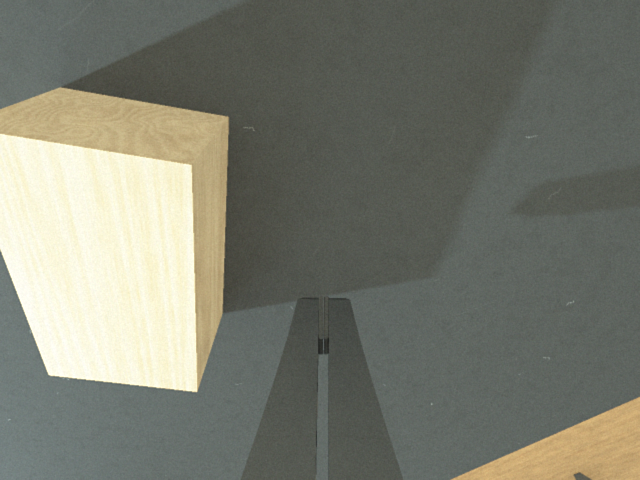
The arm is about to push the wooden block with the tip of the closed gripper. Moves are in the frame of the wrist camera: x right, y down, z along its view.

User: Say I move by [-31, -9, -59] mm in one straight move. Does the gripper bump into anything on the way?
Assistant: No.

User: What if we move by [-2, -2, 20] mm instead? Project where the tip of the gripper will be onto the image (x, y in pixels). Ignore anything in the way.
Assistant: [317, 290]

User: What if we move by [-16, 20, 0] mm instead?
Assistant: [277, 364]

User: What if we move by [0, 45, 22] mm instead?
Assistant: [323, 408]
